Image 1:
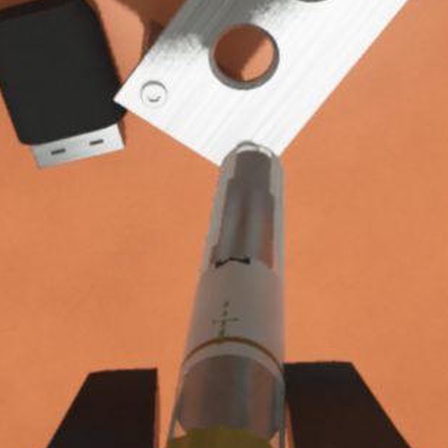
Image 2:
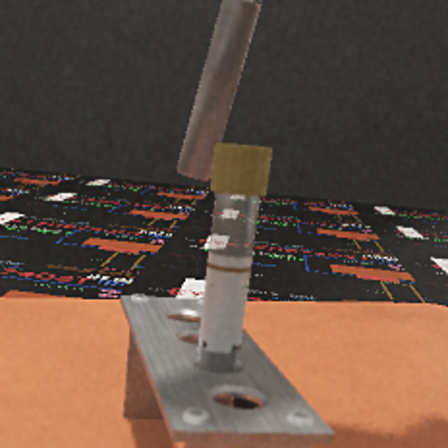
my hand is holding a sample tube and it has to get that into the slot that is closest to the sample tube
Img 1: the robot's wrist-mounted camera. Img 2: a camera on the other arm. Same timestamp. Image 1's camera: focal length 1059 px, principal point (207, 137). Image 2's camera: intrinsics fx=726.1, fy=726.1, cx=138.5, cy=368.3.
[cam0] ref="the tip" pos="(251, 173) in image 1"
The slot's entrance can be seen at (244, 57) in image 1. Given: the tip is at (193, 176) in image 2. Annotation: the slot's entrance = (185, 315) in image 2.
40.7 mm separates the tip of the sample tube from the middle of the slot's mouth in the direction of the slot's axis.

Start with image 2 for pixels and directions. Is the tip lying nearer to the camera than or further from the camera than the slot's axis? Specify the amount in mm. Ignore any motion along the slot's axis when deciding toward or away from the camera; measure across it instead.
2.8 mm further
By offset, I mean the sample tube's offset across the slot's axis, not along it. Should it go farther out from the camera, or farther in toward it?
Farther in toward the camera, 2.8 mm.
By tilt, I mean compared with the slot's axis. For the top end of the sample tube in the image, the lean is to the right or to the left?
right
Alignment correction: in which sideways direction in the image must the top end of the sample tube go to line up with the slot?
Left
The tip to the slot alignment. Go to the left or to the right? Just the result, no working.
Right
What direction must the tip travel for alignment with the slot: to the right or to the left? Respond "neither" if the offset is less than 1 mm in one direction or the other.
Right
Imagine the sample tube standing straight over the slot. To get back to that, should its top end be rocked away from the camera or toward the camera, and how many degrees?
Away from the camera, 3 degrees.
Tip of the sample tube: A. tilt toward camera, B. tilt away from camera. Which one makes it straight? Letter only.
A
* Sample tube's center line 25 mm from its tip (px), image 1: (246, 231)
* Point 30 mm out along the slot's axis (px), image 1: (252, 124)
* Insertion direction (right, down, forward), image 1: [-0.02, -0.43, 0.90]
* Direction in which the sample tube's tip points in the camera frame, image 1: [0.07, -0.27, 0.96]
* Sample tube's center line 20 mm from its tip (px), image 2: (213, 104)
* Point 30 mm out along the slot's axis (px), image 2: (196, 215)
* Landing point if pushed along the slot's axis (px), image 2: (179, 312)
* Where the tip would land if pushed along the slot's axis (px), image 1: (240, 74)
